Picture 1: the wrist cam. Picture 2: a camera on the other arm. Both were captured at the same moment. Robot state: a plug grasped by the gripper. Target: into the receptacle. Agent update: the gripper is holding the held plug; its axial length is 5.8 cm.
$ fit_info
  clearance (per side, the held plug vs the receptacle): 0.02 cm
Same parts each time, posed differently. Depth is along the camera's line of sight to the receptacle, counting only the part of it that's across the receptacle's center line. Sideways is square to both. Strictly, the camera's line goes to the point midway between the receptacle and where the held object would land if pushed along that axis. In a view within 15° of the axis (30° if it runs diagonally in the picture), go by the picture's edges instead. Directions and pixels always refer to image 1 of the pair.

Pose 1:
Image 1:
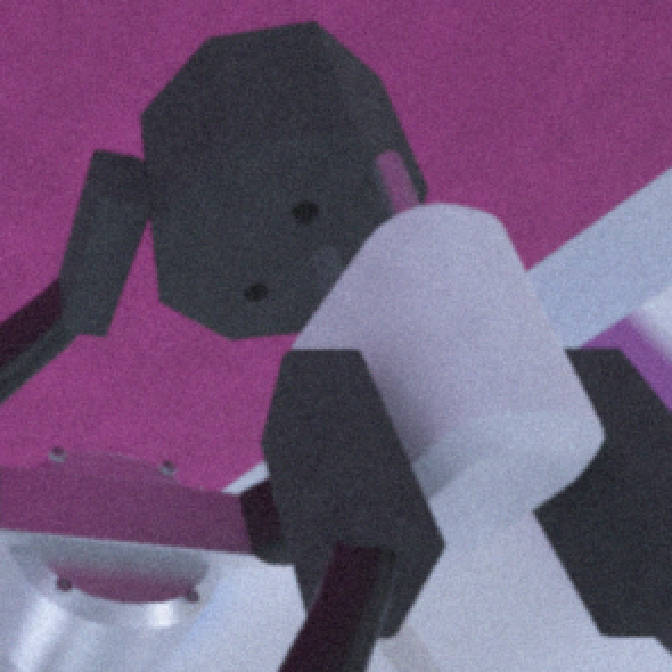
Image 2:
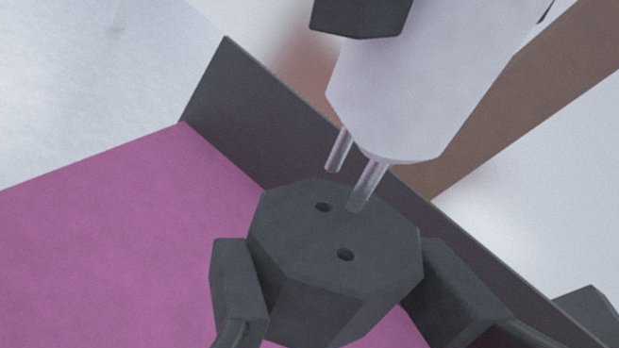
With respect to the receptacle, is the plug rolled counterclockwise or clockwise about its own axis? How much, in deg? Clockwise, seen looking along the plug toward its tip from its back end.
0°
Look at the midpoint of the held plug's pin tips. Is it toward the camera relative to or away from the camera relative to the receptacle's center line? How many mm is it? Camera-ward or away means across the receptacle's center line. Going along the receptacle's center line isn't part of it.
Toward, 7.6 mm
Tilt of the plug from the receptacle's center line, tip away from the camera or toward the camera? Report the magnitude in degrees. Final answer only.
0°
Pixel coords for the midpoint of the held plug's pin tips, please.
(353, 210)
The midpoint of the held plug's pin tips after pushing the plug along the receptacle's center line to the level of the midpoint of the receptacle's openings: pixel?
(349, 198)
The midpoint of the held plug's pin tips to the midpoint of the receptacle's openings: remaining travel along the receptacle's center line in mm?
3.0 mm

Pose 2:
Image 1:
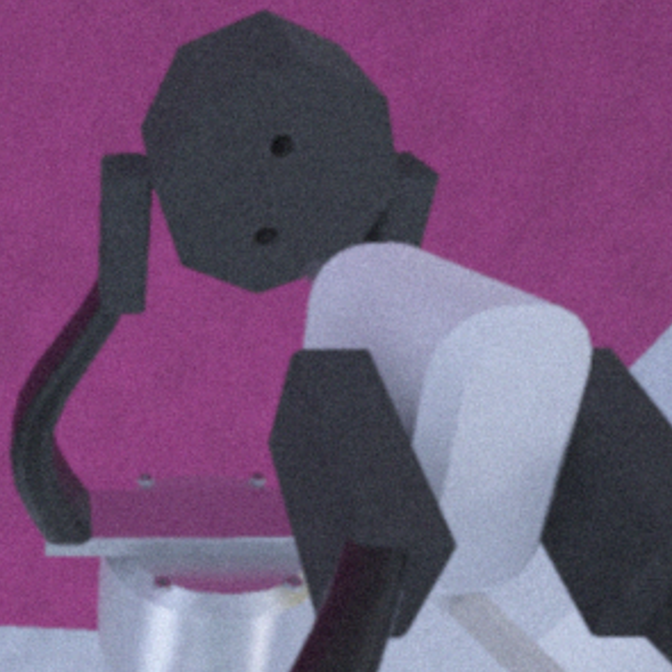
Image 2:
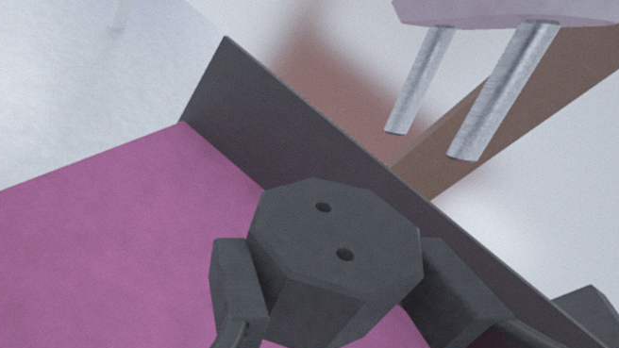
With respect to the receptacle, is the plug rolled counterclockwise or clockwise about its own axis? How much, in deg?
0°
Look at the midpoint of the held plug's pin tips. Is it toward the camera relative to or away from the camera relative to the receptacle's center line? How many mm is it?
Away, 8.9 mm
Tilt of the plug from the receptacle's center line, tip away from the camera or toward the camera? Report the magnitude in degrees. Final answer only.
Away, 12°
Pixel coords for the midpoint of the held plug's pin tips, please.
(307, 324)
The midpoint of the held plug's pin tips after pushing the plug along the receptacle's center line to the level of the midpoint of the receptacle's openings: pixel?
(270, 239)
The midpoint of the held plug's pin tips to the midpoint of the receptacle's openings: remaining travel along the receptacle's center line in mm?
31.6 mm

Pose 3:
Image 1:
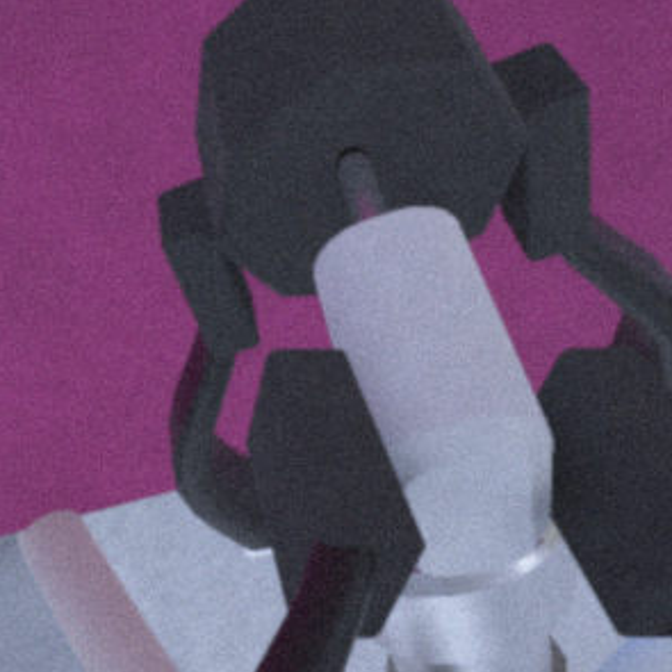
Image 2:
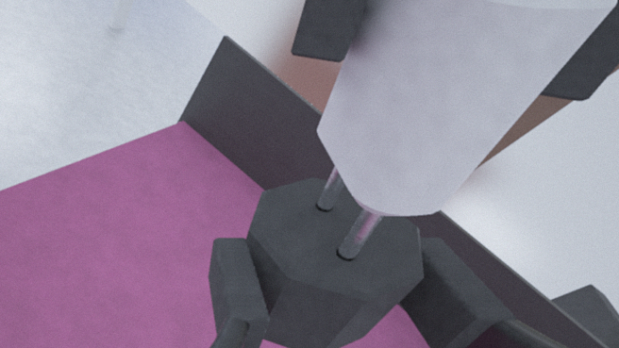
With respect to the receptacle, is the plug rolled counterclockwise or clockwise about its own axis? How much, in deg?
0°
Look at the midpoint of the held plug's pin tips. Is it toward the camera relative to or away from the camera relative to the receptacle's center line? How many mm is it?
Away, 0.1 mm
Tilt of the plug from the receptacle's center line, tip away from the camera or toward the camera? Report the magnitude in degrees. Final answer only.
0°
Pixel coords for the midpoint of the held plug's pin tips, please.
(361, 206)
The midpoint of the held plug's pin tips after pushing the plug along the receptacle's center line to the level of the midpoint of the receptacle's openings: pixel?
(361, 206)
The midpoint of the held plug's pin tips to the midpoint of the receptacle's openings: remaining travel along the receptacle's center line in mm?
0.2 mm

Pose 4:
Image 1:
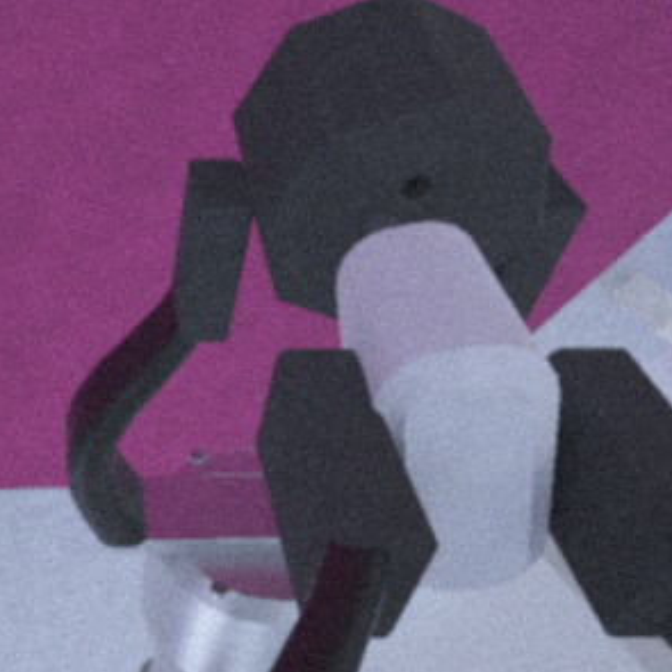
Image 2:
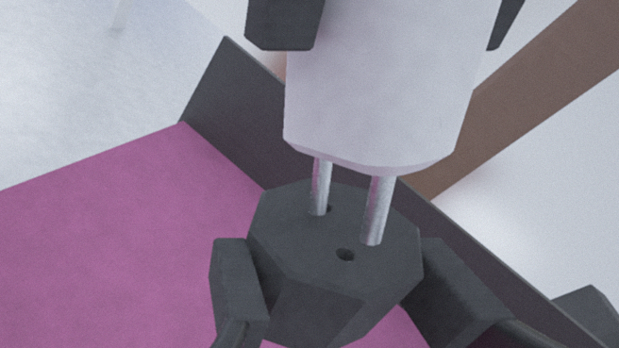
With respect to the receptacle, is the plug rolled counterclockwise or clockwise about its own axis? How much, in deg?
Counterclockwise, 17°
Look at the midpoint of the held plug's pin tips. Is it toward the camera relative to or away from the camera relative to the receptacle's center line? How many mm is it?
Away, 3.1 mm
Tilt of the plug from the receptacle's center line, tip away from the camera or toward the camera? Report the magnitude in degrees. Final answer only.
Away, 19°
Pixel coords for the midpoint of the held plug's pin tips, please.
(384, 276)
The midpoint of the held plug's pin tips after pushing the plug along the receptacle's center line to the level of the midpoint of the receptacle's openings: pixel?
(377, 256)
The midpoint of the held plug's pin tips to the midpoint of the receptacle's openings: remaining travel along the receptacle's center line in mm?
5.1 mm

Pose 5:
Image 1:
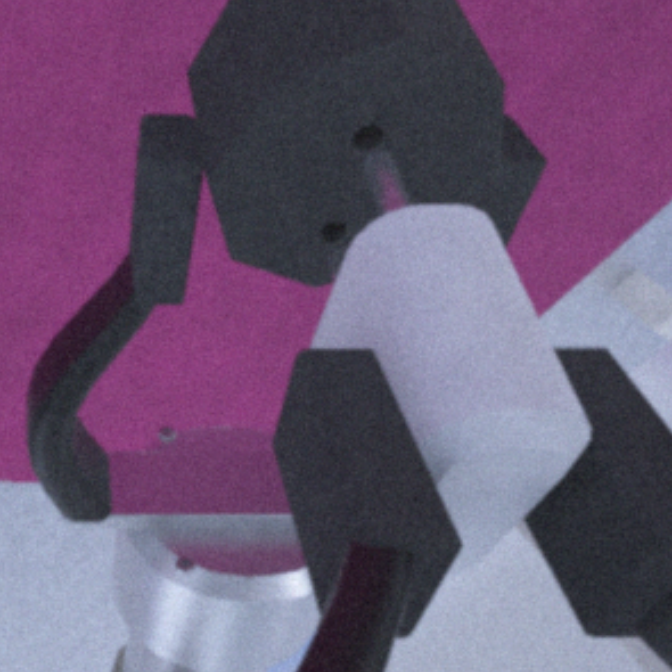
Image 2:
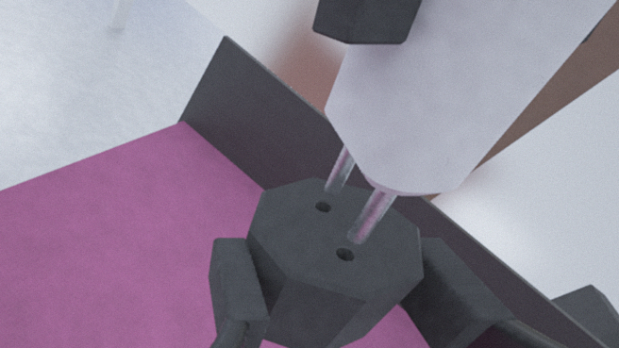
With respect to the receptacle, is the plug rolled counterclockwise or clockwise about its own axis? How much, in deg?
0°
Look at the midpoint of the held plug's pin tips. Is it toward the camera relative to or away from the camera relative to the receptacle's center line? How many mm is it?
0.0 mm
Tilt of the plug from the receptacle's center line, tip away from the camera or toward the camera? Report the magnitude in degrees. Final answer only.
0°
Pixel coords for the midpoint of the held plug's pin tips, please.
(357, 210)
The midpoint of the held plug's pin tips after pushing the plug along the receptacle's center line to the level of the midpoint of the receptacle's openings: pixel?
(349, 189)
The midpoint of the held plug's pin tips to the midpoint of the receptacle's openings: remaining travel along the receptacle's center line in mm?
5.4 mm
